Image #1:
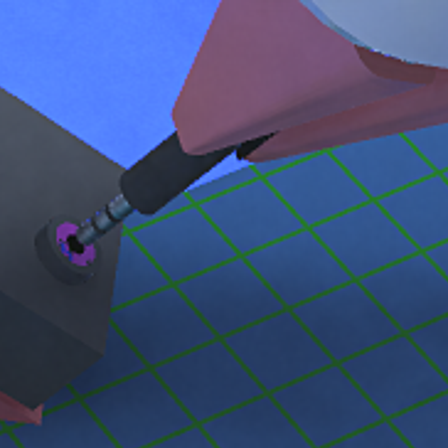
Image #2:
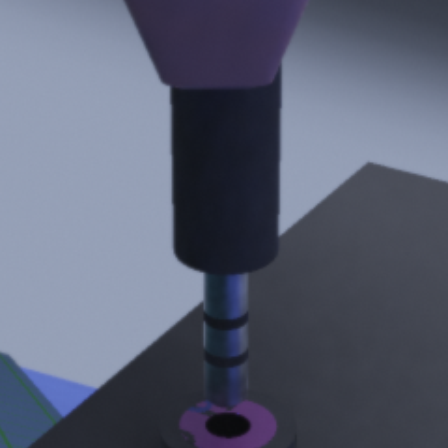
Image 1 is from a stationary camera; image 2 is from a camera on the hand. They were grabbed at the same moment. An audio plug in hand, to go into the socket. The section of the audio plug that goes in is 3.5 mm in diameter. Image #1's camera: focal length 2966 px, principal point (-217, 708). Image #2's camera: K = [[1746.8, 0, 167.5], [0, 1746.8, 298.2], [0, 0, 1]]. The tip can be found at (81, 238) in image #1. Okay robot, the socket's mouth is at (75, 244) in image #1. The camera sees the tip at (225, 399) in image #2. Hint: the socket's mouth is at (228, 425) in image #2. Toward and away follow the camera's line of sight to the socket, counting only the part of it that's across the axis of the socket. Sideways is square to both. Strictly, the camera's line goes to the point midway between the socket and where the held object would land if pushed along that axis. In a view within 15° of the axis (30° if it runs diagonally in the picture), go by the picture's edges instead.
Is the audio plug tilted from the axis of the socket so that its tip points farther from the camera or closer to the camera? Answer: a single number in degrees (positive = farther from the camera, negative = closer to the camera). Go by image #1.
0
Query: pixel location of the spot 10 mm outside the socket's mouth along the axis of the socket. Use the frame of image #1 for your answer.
(115, 211)
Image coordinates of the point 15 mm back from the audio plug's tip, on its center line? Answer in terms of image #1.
(143, 189)
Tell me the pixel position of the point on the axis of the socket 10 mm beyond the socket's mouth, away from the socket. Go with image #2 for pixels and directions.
(229, 319)
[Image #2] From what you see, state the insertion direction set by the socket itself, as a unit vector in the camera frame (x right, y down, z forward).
[0.00, 0.86, 0.51]
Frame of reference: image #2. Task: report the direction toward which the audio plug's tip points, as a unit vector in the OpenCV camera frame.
[0.02, 0.85, 0.52]
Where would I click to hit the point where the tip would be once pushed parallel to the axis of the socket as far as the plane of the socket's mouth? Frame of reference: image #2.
(225, 421)
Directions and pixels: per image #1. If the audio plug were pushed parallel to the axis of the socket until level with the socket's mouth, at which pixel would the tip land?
(73, 245)
